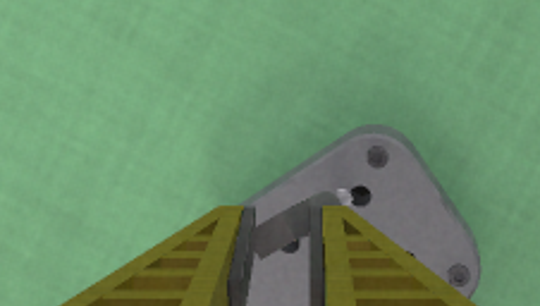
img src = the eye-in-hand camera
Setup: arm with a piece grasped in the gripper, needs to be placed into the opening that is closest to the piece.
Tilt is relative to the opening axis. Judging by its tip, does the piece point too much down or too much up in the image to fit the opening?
down

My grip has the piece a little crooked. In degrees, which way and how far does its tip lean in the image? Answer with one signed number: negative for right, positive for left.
-14°

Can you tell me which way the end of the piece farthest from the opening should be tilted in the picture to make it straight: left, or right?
Right

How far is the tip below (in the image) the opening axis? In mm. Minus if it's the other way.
0.2

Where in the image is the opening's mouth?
(360, 196)

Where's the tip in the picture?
(343, 198)

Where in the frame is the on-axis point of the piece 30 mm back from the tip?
(288, 227)

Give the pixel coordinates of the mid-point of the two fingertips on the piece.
(282, 225)

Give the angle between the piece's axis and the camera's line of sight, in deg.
19°

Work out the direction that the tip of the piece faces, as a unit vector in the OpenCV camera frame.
[0.32, -0.07, 0.95]

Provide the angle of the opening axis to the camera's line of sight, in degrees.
13°

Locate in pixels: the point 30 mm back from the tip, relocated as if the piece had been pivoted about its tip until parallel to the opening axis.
(331, 239)

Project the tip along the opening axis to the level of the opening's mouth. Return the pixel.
(343, 196)

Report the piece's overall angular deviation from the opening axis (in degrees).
14°

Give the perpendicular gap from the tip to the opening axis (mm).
3.1 mm
